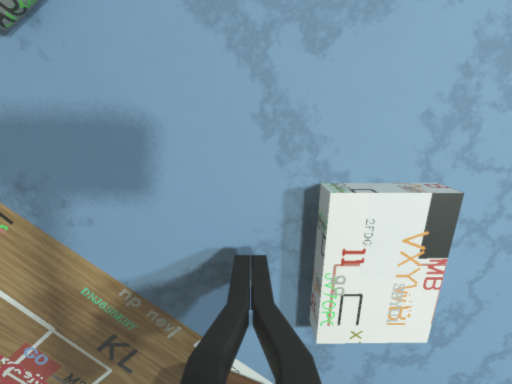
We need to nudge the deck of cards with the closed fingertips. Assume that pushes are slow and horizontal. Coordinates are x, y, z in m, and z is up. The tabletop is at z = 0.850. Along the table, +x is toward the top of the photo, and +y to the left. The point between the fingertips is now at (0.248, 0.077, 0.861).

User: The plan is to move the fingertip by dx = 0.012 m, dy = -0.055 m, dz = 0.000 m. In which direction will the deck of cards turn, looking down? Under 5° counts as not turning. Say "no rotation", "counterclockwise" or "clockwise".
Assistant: clockwise
